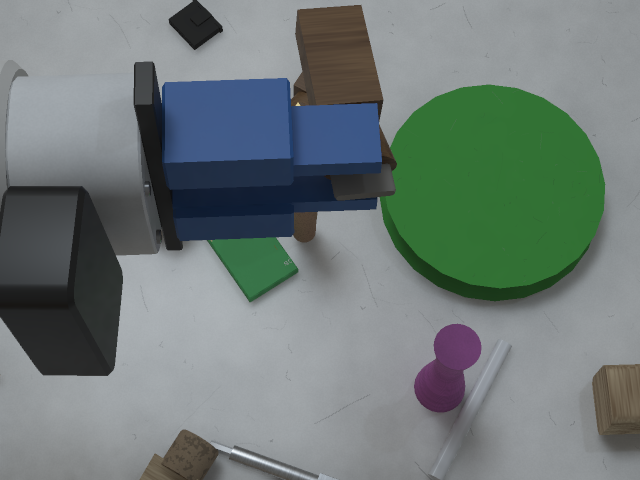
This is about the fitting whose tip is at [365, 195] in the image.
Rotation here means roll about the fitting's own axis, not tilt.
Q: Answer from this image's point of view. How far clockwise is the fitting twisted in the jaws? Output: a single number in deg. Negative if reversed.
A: +4
